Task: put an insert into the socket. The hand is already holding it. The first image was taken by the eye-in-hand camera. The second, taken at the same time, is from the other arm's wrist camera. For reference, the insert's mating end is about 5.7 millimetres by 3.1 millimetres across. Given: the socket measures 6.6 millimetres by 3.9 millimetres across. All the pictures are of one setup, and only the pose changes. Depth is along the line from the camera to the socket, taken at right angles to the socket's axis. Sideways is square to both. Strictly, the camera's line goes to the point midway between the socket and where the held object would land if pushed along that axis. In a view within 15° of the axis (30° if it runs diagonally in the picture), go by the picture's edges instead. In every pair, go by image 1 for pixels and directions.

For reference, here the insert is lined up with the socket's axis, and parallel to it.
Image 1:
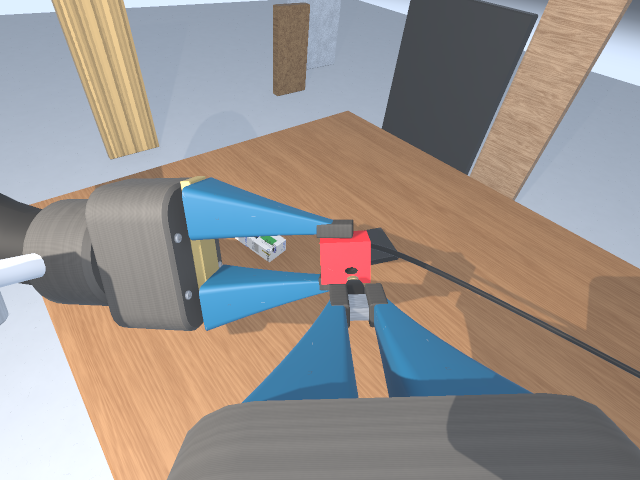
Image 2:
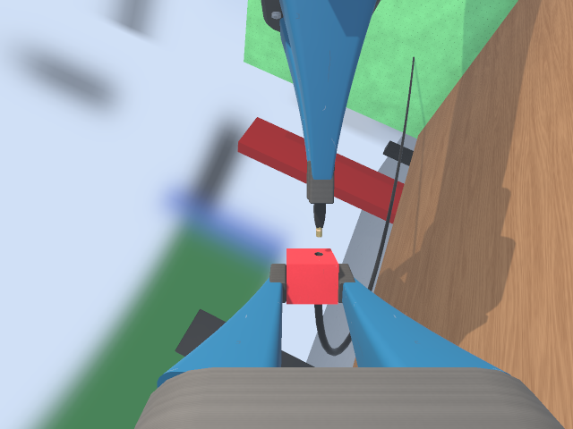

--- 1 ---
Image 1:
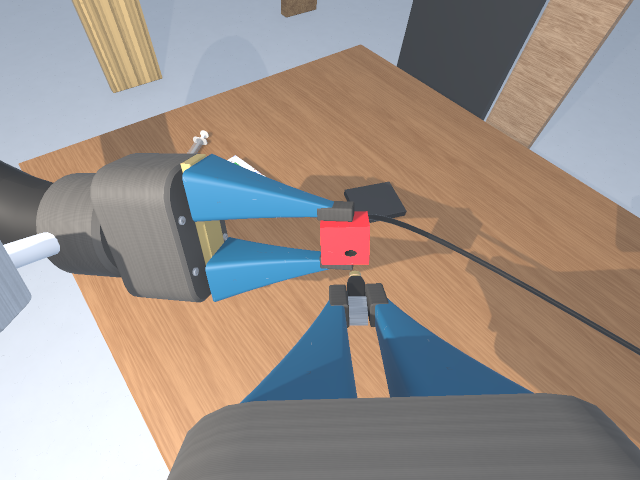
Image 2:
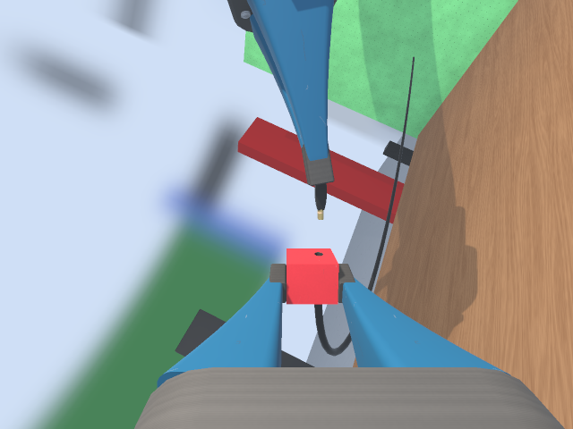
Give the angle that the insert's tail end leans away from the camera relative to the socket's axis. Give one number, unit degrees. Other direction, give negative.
-1
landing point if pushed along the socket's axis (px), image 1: x=353, y=254
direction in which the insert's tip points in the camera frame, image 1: [0.05, -0.48, 0.88]

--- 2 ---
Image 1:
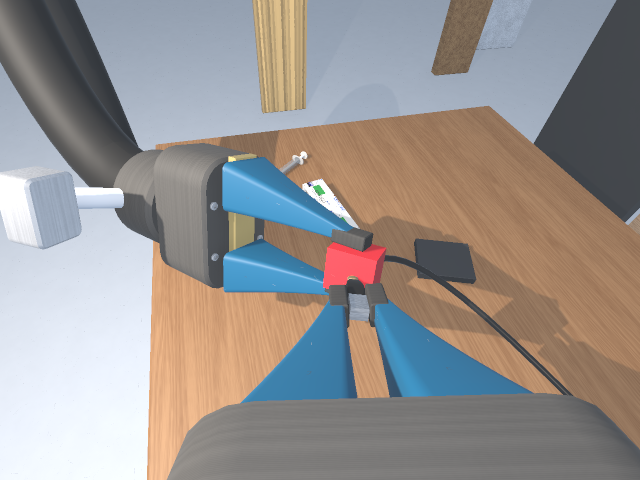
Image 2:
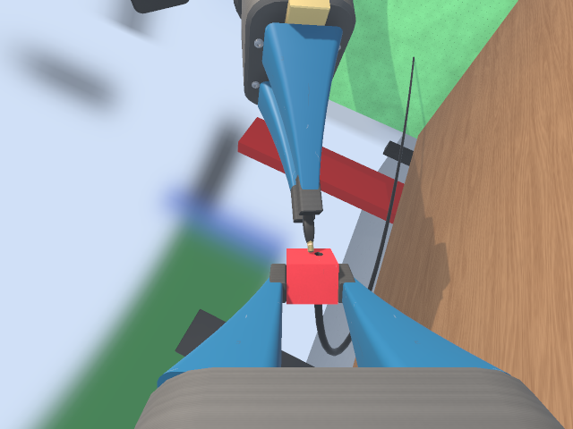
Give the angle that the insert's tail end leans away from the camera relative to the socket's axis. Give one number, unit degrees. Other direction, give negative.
-14
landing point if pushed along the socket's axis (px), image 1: x=353, y=277
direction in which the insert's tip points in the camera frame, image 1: [0.01, -0.33, 0.95]

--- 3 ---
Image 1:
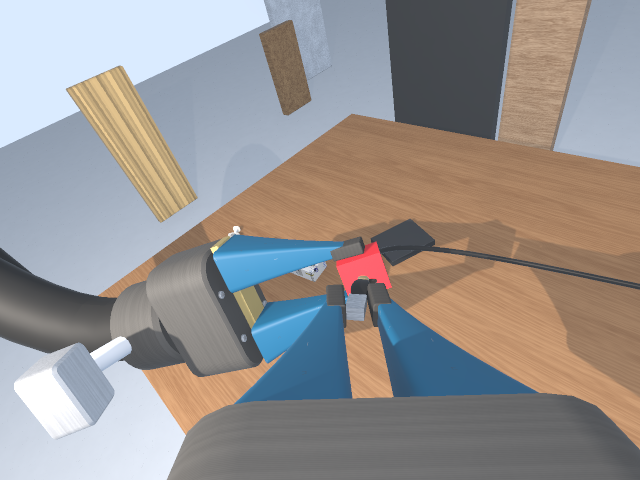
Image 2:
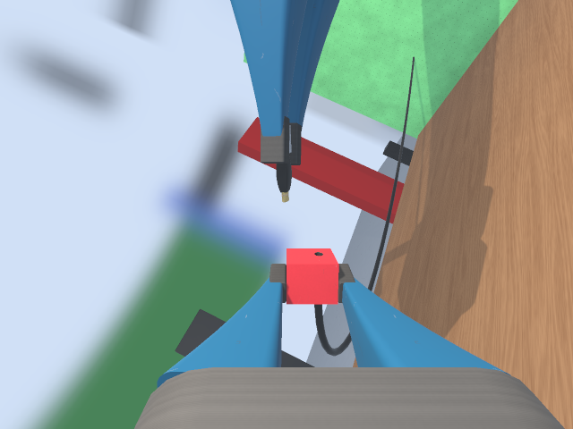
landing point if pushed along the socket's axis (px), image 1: x=360, y=258
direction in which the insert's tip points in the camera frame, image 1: [0.22, -0.33, 0.92]

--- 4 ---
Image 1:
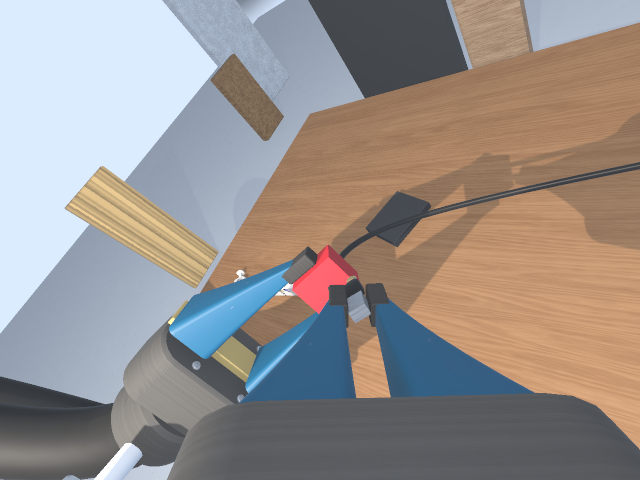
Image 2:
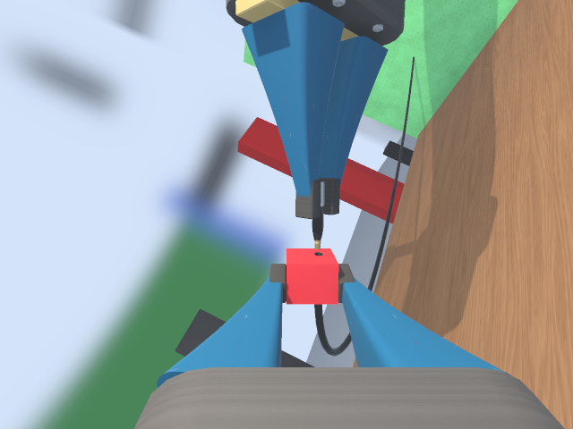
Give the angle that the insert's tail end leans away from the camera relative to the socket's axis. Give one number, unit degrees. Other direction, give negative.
-1
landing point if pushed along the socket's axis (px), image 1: x=351, y=278
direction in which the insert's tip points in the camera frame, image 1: [-0.02, -0.30, 0.95]

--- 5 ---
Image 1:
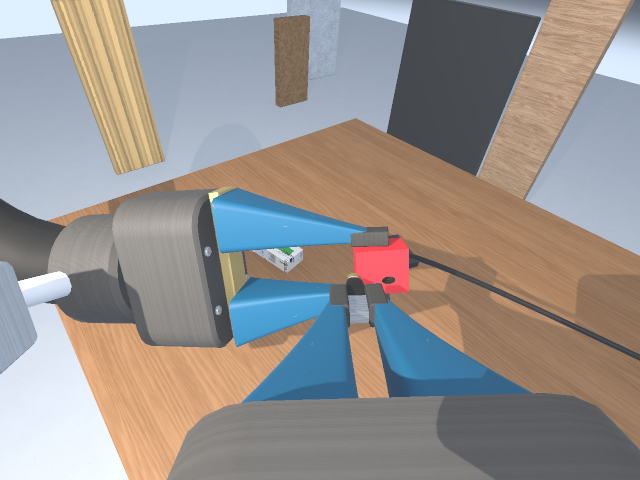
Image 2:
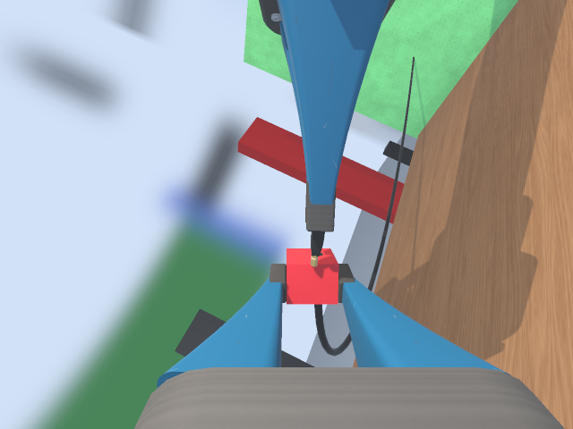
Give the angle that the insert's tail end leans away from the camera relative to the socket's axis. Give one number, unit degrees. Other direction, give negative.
6
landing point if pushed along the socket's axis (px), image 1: x=353, y=275
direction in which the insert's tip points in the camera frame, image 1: [0.02, -0.40, 0.91]
